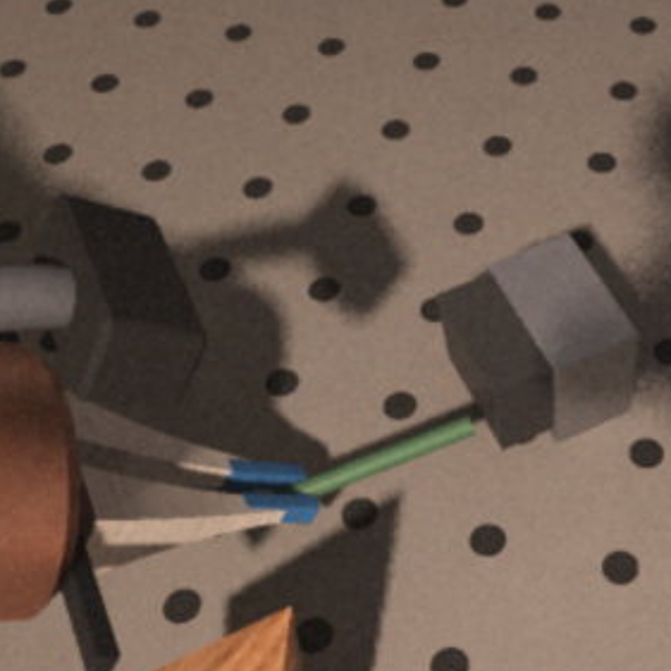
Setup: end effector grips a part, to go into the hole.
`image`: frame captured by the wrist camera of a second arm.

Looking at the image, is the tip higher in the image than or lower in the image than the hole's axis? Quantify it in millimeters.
lower, 0.9 mm

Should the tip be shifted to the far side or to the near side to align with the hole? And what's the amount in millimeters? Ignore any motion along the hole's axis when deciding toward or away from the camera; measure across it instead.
Unclear from this view: probably between 3.0 mm to the near side and 17.0 mm to the far side. I'd look again from closer, or from another side.
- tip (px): x=471, y=425
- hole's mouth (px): x=488, y=414
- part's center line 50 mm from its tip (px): x=339, y=477
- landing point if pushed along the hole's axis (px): x=491, y=416
